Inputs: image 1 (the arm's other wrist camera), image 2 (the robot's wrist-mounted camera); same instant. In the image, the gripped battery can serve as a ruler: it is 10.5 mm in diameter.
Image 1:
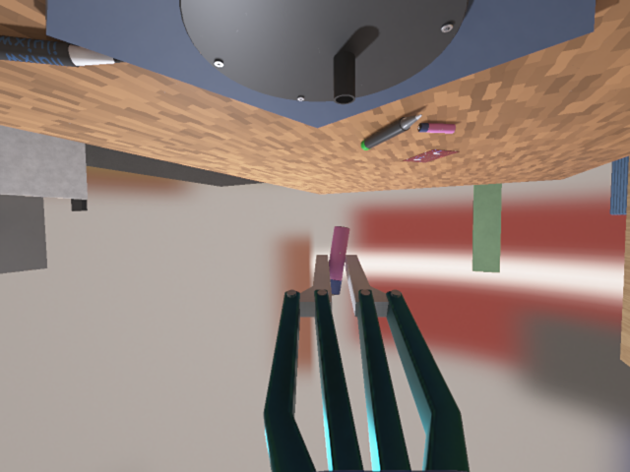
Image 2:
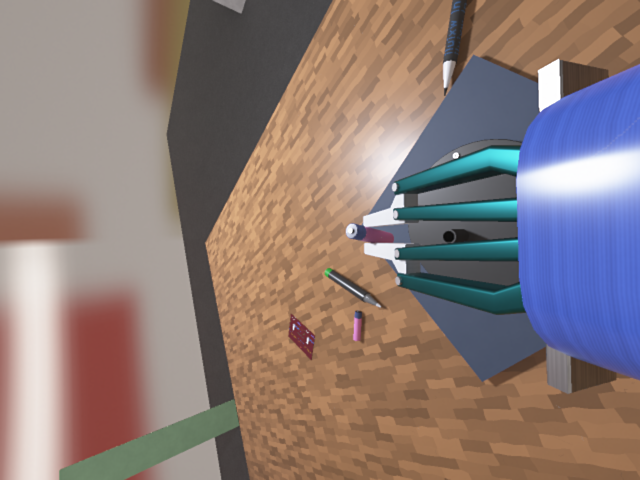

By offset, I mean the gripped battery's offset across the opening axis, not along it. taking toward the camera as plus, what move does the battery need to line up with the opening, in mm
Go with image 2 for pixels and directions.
+5.6 mm
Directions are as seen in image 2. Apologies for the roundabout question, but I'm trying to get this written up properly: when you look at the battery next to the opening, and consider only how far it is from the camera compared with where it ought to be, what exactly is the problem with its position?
It's too far from the camera
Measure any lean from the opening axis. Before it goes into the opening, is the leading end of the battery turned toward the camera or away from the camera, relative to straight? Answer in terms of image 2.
away
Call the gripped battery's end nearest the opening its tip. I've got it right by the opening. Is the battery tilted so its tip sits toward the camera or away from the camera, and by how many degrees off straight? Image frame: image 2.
Tip away from the camera, 6°
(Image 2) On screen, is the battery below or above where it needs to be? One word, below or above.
above
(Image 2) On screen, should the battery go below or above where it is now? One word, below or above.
below
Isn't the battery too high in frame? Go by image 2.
Yes
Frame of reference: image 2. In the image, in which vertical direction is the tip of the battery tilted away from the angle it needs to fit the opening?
Down
